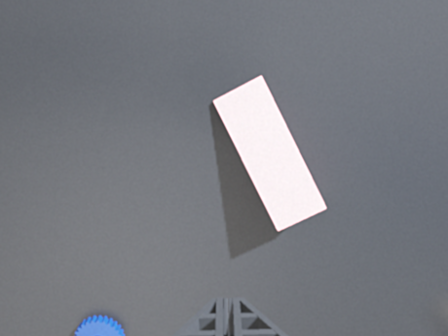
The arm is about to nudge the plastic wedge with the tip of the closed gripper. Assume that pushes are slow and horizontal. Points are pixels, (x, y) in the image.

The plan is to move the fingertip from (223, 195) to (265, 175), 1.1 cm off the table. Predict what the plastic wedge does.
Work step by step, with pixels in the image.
In the image, it goes mostly right.
The center of mass is at (277, 168).
The push's line passes through the center of mass.
Pushing right, through the center of mass, slides it with almost no turn.
Answer: It slides along with almost no turn.
